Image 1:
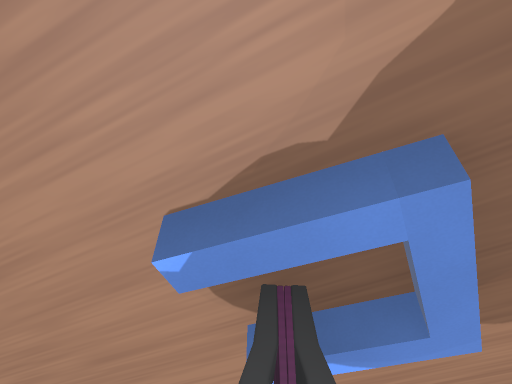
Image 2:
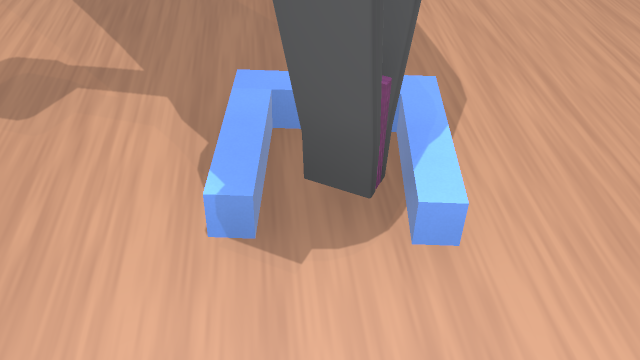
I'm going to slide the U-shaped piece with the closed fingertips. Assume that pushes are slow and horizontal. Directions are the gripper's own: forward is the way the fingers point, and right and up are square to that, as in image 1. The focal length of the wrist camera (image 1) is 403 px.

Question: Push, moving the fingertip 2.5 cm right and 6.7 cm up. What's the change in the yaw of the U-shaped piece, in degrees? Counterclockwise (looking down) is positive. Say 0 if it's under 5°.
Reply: -30

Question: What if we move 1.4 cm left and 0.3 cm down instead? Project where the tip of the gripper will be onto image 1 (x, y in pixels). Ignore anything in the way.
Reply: (237, 309)

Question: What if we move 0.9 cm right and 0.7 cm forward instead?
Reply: (307, 288)

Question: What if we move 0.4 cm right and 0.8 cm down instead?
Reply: (293, 320)

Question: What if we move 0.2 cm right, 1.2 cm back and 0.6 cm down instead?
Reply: (286, 352)

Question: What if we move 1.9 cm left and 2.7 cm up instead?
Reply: (216, 248)
